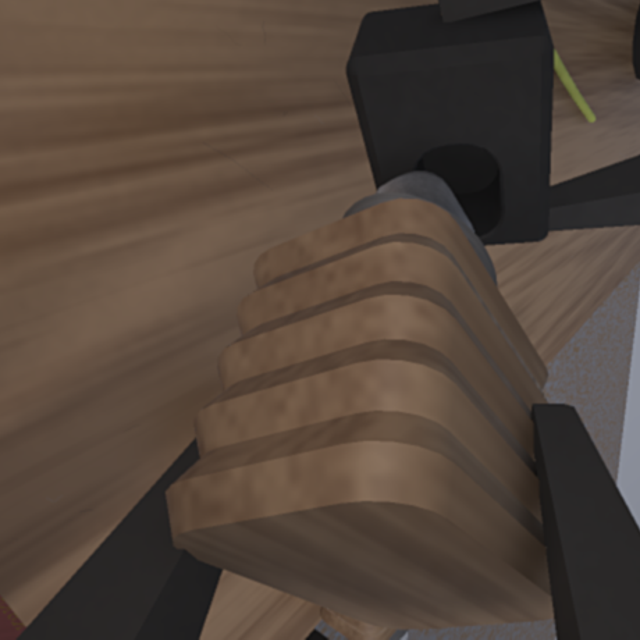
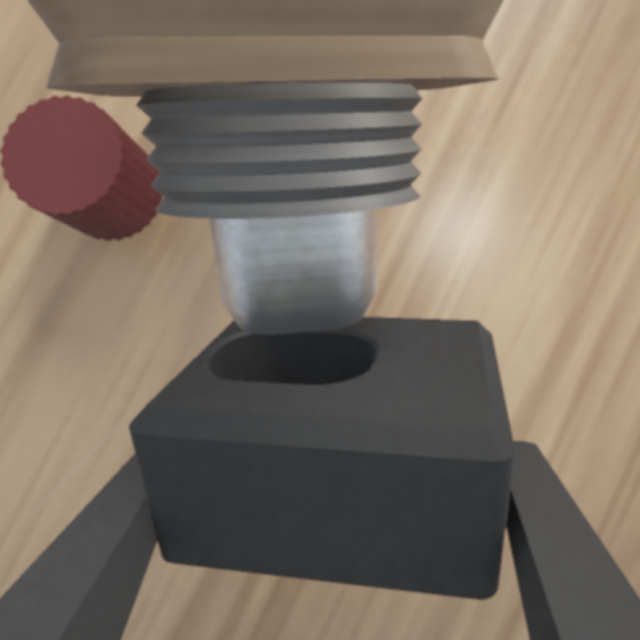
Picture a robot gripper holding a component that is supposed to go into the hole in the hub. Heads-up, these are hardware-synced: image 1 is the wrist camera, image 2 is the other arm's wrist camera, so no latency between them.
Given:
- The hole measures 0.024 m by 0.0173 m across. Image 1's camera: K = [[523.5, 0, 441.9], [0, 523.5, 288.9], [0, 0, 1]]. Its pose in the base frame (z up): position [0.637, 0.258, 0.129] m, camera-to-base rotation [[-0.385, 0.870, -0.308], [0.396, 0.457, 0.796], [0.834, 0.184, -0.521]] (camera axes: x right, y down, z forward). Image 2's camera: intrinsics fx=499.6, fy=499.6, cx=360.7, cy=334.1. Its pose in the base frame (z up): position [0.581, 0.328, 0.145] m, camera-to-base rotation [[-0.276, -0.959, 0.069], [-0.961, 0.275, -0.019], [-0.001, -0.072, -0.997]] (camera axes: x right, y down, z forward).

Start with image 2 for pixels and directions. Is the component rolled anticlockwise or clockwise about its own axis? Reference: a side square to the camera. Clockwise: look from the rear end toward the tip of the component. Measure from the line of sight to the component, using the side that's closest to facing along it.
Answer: anticlockwise
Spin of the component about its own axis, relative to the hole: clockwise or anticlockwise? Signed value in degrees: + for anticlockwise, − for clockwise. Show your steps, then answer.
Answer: Across its tip, its midline runs from (238, 320) to (362, 308)
Matched to the hole, that would run from (242, 312) to (363, 316)
So it's rolled about 20° anticlockwise
Answer: 20
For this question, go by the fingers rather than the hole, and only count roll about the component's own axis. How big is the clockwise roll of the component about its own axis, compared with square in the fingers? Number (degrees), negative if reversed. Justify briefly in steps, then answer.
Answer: Across its tip, its midline runs from (238, 320) to (362, 308)
Square in the fingers, that would run from (245, 310) to (361, 318)
So it's rolled about 25° anticlockwise
Answer: -25
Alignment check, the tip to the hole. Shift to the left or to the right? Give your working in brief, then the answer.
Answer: Tip at (301, 314), hole at (293, 352)
Gap along the axis ≈ 3.2 mm
Pushed straight in, it lands at (303, 333)
Its miss has a component of 11.8 px to the right
Scale that way ≈ 6.63 px/mm
Offset = 11.8 / 6.63 = 1.8 mm
Answer: left
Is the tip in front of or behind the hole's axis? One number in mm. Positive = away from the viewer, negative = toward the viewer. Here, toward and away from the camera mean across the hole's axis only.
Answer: 6.7
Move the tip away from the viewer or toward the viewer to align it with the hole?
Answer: toward
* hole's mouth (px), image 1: (459, 197)
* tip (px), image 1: (425, 211)
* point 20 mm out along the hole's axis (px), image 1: (458, 265)
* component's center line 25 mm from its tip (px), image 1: (418, 303)
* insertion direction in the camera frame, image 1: [0.03, -0.73, 0.68]
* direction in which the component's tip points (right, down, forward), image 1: [0.03, -0.73, 0.68]
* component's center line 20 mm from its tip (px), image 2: (291, 181)
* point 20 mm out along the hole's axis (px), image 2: (280, 213)
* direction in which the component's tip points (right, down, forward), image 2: [0.03, 0.92, 0.40]
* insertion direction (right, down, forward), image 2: [0.03, 0.92, 0.40]
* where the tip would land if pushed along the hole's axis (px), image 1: (426, 201)
